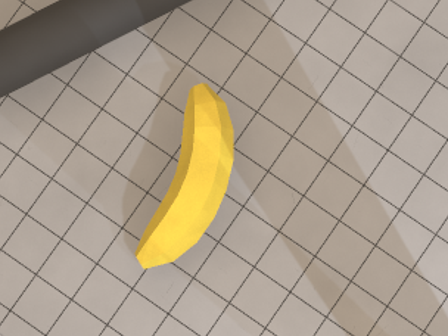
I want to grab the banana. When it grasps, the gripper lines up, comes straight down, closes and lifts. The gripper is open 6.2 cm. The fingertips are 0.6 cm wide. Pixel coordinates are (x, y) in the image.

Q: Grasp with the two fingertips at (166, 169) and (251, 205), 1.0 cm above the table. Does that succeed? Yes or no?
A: Yes
